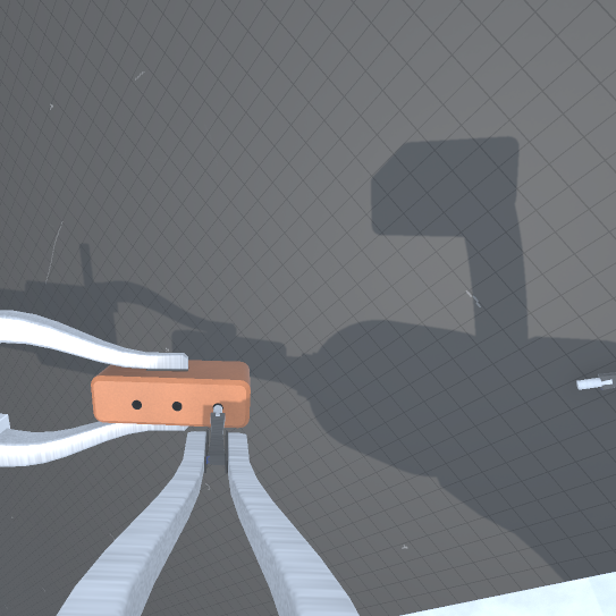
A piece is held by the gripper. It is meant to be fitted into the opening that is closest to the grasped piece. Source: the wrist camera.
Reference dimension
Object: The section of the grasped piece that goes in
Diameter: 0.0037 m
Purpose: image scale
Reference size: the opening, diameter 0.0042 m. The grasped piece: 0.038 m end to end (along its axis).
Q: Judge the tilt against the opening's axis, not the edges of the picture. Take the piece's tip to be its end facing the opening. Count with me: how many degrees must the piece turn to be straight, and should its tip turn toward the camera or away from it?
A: 4.1 degrees, away from the camera.
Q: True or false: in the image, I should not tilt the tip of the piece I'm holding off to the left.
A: True
